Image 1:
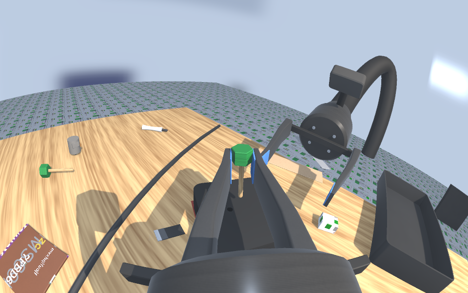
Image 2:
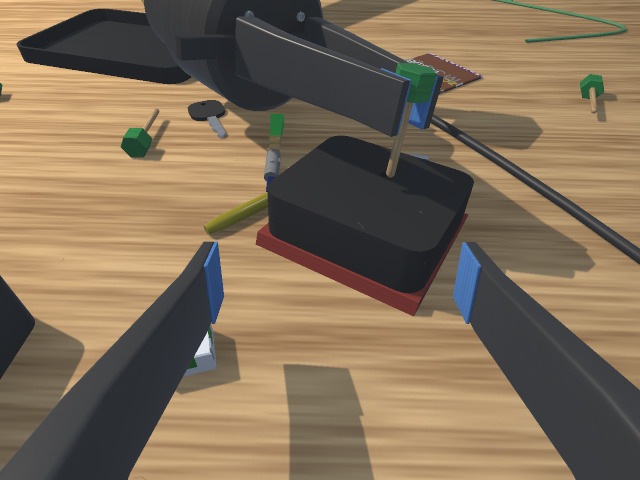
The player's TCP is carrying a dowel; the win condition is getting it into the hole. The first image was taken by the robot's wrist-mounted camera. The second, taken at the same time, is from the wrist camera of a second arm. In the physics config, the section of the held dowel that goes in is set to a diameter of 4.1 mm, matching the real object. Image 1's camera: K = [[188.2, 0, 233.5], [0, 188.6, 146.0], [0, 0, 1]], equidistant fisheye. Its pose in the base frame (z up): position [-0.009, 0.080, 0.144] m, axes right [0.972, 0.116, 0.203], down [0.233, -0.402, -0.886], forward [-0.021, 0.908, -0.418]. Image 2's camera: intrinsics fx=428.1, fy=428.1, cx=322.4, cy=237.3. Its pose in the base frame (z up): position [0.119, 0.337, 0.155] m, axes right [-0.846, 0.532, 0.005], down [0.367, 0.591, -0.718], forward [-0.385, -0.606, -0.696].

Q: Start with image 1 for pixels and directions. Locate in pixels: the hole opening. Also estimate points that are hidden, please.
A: x=230, y=209
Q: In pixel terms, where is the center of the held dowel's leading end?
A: x=240, y=197
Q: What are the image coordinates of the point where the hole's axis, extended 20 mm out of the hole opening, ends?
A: x=232, y=192
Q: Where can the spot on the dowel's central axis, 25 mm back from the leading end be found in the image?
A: x=241, y=174
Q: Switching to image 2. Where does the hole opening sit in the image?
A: x=384, y=174
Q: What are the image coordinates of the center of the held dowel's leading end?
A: x=389, y=176
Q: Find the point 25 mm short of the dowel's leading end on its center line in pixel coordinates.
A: x=402, y=126
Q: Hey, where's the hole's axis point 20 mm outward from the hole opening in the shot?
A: x=390, y=138
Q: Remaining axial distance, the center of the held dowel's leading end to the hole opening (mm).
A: 6.7 mm
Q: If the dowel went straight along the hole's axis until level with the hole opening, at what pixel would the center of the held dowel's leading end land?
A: x=387, y=188
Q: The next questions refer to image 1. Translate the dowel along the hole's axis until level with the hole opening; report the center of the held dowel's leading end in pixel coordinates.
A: x=239, y=202
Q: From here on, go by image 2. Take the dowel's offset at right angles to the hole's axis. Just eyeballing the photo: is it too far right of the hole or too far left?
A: It's too far right.
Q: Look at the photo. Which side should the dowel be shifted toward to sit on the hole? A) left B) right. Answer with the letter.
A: A
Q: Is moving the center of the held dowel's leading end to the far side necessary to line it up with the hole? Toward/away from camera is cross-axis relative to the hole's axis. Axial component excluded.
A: yes
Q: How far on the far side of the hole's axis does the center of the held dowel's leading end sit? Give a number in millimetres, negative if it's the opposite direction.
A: -13.0
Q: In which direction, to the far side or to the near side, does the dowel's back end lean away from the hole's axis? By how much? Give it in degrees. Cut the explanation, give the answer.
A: 5.1° to the far side
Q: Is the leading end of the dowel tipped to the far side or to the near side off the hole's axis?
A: near side
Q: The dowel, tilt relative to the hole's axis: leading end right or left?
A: left
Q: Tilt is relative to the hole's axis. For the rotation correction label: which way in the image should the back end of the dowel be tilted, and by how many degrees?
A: Left, 4.0°
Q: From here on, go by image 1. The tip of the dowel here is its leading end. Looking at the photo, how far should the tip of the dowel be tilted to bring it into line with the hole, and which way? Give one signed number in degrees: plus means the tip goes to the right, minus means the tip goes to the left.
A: -6.4°
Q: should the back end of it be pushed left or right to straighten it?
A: right
